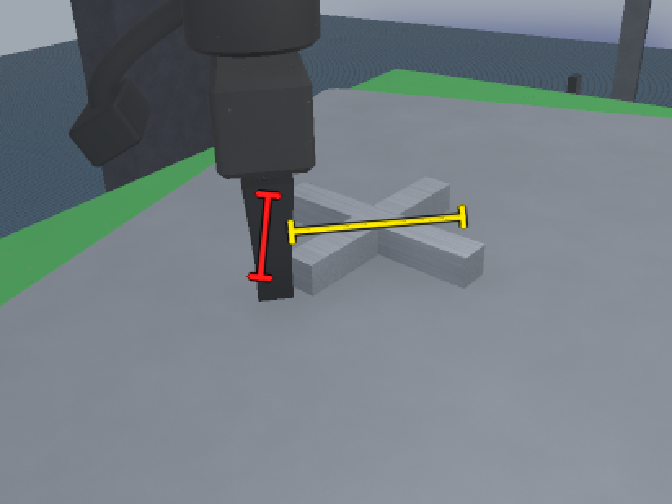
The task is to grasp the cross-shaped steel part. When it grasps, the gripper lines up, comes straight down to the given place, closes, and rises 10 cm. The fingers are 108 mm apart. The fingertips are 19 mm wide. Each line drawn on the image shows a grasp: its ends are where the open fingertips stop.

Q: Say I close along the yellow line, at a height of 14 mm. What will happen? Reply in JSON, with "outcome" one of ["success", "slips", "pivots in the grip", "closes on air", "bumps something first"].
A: {"outcome": "success"}
